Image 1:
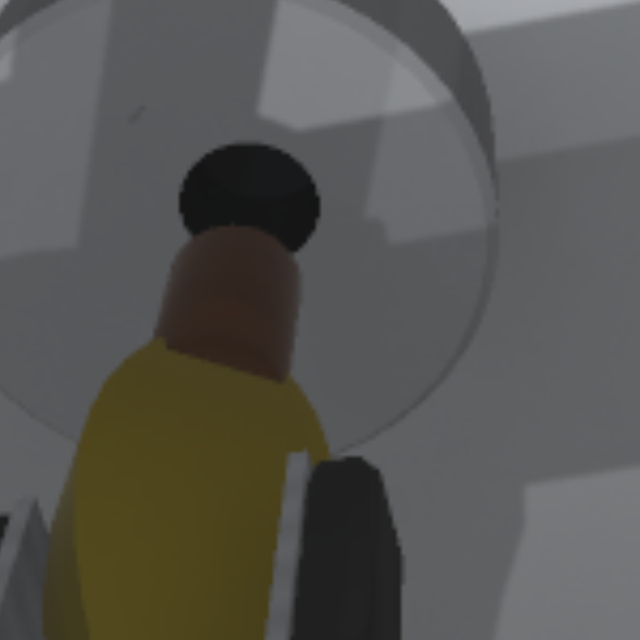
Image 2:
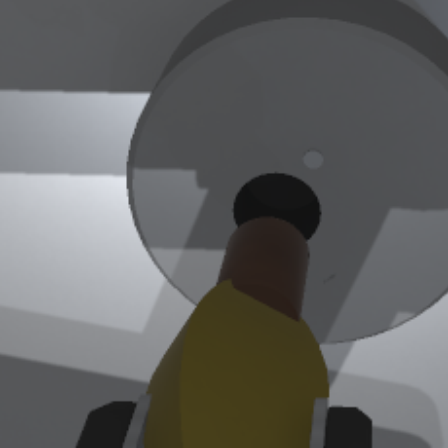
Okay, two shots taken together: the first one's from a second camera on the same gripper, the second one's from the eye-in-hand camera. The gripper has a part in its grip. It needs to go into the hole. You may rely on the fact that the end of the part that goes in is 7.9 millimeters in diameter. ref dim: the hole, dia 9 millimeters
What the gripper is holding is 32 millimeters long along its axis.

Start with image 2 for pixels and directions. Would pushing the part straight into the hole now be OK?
Yes. It's lined up and straight, so guide it straight in.
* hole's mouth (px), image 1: (249,205)
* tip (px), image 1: (236,279)
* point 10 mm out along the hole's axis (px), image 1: (231,296)
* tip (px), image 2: (268,251)
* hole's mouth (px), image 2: (277,212)
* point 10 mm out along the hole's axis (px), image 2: (265,267)
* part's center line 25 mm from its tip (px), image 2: (228,439)
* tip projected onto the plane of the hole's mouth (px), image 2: (277,209)
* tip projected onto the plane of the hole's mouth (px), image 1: (250,209)
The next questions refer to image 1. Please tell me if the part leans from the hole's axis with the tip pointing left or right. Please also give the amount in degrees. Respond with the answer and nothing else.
0°
